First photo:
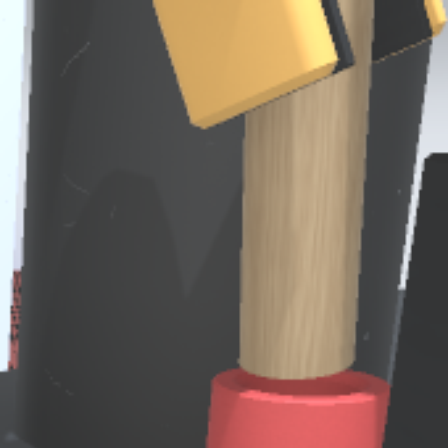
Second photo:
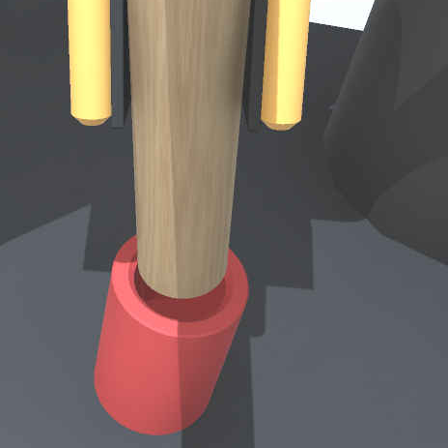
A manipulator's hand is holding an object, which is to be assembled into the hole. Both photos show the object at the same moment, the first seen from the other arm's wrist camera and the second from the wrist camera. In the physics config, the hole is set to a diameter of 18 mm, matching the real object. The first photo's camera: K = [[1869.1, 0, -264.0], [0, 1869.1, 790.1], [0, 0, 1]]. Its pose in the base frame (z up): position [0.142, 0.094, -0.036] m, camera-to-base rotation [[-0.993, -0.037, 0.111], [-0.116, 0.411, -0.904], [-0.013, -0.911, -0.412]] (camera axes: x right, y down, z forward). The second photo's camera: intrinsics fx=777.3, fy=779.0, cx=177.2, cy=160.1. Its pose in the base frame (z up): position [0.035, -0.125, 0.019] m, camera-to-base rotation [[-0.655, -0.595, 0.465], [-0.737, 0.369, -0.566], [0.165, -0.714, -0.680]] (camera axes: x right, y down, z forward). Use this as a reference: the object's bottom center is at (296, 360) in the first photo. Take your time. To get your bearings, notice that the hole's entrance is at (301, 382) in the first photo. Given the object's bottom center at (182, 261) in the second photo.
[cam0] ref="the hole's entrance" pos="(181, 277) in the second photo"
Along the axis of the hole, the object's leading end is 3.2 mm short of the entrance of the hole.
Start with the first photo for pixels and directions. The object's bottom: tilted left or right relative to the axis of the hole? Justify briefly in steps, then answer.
Bottom at (296, 360)
30 mm back along its center line: (304, 159)
If it were straight, that would be at (318, 154)
The difference has a component of 13.9 px left
At about 7.13 px/mm, that's 13.9 / 7.13 = 1.9 mm
Its rear end leans asin(1.9 / 30) = 4° that way, so its bottom points right
Final answer: right
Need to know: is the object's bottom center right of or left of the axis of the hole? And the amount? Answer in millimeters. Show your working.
Bottom at (296, 360), hole at (301, 382)
Gap along the axis ≈ 3.2 mm
Pushed straight in, it lands at (293, 381)
Its miss has a component of 7.8 px left
Scale that way ≈ 6.76 px/mm
Offset = 7.8 / 6.76 = 1.2 mm
Final answer: 1.2 mm left
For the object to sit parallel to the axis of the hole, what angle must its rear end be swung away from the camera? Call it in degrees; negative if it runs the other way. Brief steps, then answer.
If it were straight, the object would be seen about 79° from end-on
It's seen about 71° from end-on
Its rear end leans 79 - 71 = 8° closer to the camera, so its bottom points farther from the camera
Final answer: 8
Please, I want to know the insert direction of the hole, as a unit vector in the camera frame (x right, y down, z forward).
[0.01, 0.91, 0.41]
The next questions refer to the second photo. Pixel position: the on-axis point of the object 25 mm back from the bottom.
(184, 168)
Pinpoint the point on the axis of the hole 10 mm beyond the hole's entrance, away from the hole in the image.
(190, 243)
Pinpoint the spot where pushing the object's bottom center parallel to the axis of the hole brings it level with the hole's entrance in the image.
(179, 272)
